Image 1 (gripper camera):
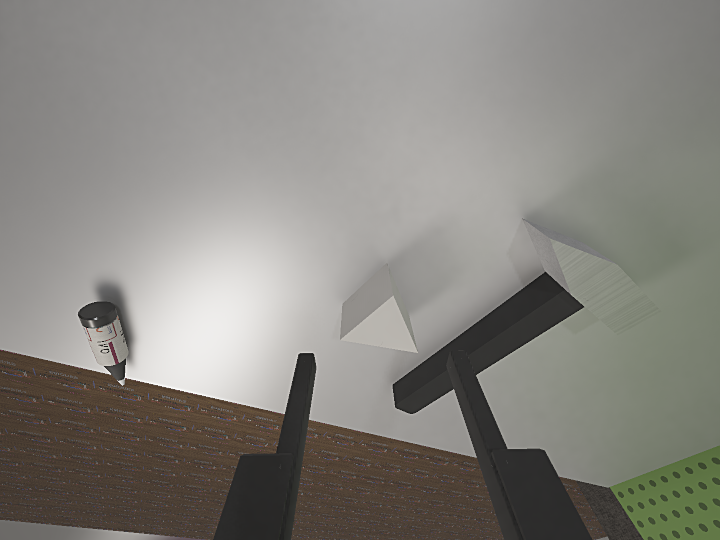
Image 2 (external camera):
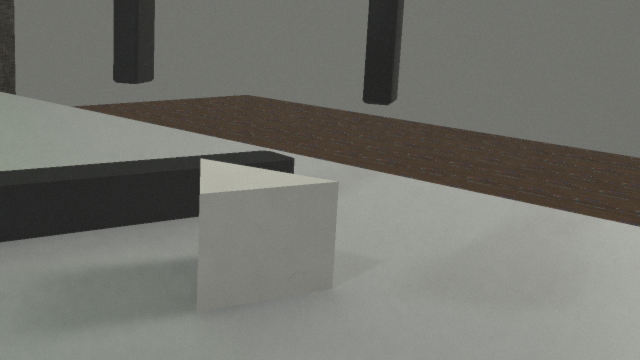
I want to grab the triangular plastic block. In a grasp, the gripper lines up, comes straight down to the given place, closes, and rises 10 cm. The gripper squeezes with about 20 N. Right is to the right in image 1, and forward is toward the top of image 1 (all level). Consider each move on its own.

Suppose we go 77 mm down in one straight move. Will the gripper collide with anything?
Yes

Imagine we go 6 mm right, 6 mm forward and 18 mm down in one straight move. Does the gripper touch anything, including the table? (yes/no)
no

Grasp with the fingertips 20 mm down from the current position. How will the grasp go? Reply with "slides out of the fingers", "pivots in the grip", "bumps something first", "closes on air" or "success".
closes on air

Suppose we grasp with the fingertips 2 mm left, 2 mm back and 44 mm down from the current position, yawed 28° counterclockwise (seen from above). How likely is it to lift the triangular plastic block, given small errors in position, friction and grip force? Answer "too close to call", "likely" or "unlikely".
likely
